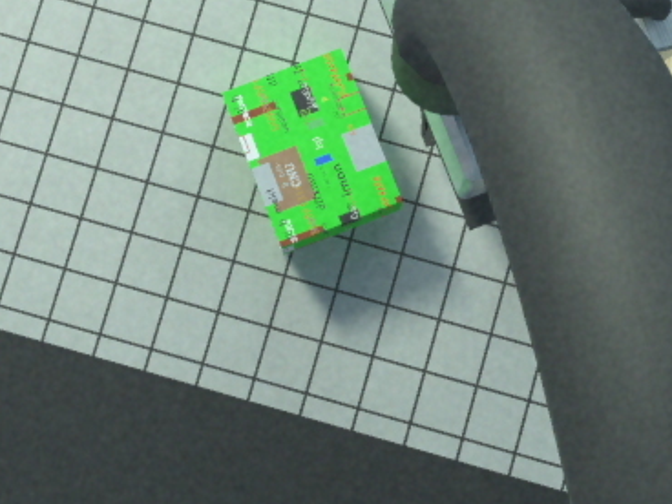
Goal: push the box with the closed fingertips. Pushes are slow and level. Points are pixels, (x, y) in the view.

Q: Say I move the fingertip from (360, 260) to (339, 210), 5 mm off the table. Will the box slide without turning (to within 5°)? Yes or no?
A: Yes
